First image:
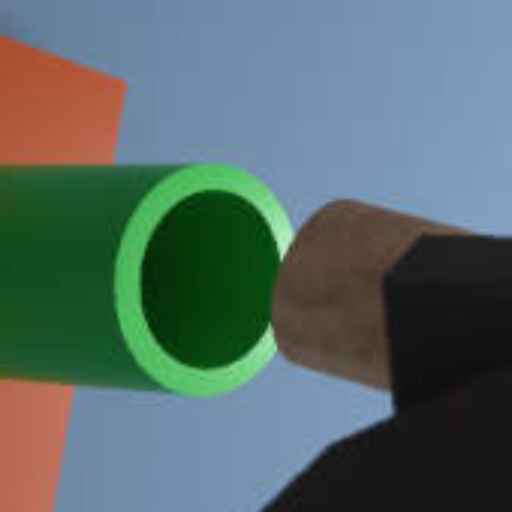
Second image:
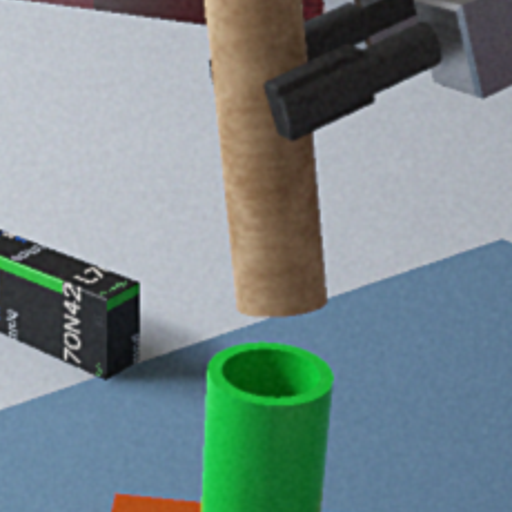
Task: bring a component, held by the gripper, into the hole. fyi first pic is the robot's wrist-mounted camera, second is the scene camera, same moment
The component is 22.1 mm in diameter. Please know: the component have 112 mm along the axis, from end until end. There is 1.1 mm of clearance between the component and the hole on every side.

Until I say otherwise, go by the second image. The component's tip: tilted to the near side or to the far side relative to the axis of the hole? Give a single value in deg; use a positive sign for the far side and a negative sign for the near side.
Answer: -12
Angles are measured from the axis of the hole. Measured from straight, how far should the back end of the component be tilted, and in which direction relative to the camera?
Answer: 12°, toward the camera
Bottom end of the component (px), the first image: (328, 282)
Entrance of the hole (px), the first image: (216, 279)
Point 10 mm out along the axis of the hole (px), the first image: (276, 281)
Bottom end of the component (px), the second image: (281, 304)
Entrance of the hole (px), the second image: (270, 372)
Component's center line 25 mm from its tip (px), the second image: (272, 205)
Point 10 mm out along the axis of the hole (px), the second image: (272, 338)
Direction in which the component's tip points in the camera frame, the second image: [0.14, 0.97, 0.22]
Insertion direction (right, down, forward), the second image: [0.04, 0.90, 0.44]
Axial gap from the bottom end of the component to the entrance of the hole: 19.6 mm
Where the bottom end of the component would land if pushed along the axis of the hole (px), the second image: (276, 373)
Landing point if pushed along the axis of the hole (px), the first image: (206, 277)
